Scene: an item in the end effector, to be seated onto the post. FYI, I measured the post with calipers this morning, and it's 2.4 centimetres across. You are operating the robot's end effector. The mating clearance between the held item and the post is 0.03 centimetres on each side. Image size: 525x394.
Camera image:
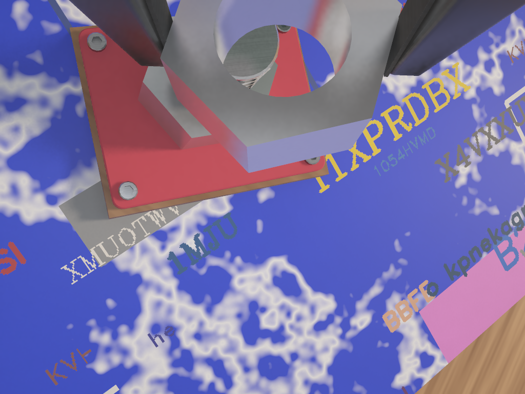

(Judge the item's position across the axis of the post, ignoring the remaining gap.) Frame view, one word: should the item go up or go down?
up
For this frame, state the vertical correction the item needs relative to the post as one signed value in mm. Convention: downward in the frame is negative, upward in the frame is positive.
+18.0 mm
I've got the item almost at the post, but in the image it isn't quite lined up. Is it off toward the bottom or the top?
bottom
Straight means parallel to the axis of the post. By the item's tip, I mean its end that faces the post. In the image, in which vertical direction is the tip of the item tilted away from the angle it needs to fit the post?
Down
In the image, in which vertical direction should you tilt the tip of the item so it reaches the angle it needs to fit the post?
Up
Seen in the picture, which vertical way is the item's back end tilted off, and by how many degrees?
Up, 5°
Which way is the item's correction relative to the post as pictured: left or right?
Left
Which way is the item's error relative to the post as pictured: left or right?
Right
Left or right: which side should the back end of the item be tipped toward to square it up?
Right
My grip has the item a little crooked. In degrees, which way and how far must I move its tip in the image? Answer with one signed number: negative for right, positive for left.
17°
